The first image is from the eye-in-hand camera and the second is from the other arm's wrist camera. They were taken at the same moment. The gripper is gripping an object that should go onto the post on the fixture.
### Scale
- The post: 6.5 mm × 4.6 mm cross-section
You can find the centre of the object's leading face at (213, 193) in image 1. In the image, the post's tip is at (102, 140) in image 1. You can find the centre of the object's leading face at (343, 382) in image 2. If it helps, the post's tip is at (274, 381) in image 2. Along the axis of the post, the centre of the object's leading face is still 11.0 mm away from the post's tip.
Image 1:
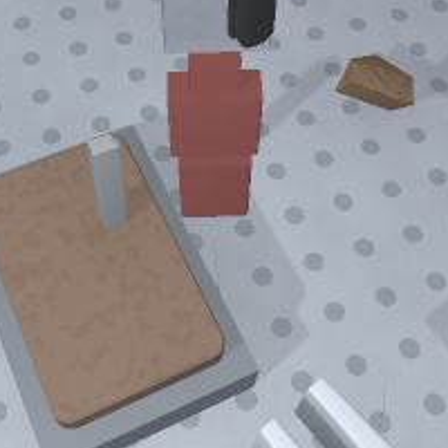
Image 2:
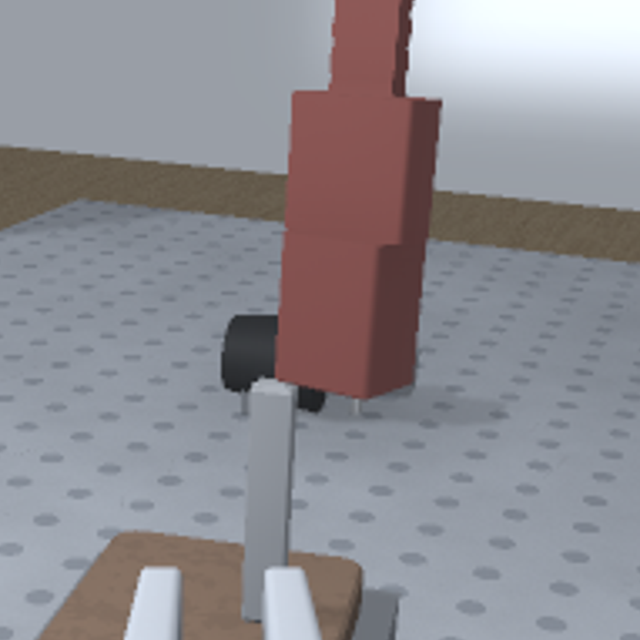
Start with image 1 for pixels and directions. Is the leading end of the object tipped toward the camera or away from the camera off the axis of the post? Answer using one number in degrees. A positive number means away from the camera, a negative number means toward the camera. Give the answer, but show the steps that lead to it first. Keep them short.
If it were straight, the object would be seen about 29° from end-on
It's seen about 33° from end-on
Its rear end leans 33 - 29 = 4° away from the camera, so its leading end points toward the camera
So: -4

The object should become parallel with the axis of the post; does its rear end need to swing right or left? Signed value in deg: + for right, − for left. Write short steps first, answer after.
Leading end at (213, 193)
50 mm back along its center line: (214, 20)
If it were straight, that would be at (228, 38)
The difference has a component of 12.0 px left
At about 6.37 px/mm, that's 12.0 / 6.37 = 1.9 mm
Its rear end leans asin(1.9 / 50) = 2° that way, so its leading end points right
So: 2

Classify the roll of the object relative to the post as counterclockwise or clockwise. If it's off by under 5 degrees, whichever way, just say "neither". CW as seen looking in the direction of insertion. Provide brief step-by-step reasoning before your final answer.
Across its leading end, its midline runs from (180, 194) to (246, 192)
Matched to the post, that would run from (183, 205) to (242, 181)
So it's rolled about 23° clockwise
So: Clockwise

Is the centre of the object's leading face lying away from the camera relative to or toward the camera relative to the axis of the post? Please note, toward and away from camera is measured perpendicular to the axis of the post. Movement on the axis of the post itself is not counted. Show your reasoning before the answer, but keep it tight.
Image 1: leading end at (213, 193), post at (102, 140)
Image 2: leading end at (343, 382), post at (274, 381)
Let g be the gap along the axis, d the offset away from image 1's camera, and s the offset to the right in image 1
s ≈ 24.1 mm
In image 1 it looks -14.0 mm out along the axis: 0.54 g + 0.83 d - 0.1 s = -14.0
In image 2 it looks 0.3 mm out along the axis: 0.94 g + 0.28 d - 0.18 s = 0.3
Solving: g = 11.3 mm, d = -21.3 mm
So: Toward
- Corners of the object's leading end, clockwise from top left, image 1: (179, 170), (244, 168), (248, 216), (180, 218)
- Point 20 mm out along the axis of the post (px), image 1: (95, 89)
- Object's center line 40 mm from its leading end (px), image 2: (370, 43)
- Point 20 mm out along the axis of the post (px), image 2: (280, 249)
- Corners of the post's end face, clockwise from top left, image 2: (258, 375), (296, 379), (291, 387), (252, 383)
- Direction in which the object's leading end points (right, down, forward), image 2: [-0.04, 0.93, 0.37]
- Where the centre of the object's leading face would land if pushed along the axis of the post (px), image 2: (338, 462)
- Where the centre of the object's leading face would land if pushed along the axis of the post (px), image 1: (211, 216)

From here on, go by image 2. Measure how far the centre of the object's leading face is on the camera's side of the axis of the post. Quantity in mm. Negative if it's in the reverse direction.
30.4

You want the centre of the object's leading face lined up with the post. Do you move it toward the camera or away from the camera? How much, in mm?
Away, 30.4 mm

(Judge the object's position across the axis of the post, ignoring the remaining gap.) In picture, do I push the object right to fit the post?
No
